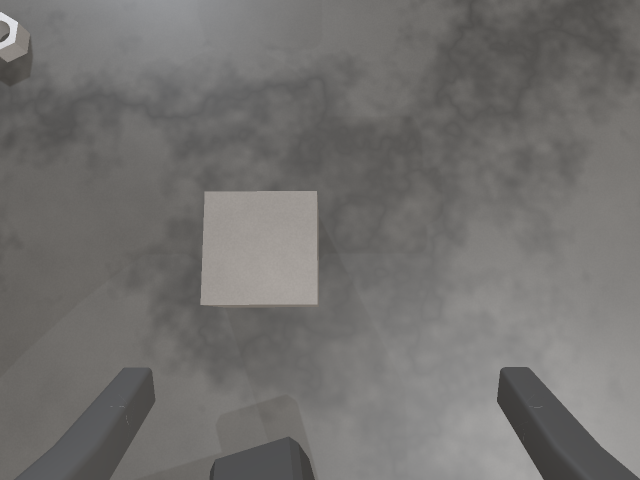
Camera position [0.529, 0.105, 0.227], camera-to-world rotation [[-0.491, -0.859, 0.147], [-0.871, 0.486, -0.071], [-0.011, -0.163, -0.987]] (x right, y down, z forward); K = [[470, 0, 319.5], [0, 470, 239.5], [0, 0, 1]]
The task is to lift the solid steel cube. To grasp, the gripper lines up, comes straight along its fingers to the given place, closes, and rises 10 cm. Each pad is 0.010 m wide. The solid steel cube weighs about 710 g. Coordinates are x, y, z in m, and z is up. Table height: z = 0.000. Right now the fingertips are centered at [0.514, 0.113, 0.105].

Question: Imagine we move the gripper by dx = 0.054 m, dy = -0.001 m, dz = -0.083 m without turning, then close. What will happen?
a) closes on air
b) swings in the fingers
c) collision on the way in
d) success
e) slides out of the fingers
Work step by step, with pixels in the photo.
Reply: Open fingertips: [170, 246] and [365, 245]
Their height above the table: 0.022 m
Way in: clear.
The fingers overlap it by 0.028 m from their tips.
Width at the pads: 0.044 m
Once gripped, the pads press on it head-on.
Weight: about 710 g
Center of mass: [266, 254]
The pads can hold that.
Answer: d
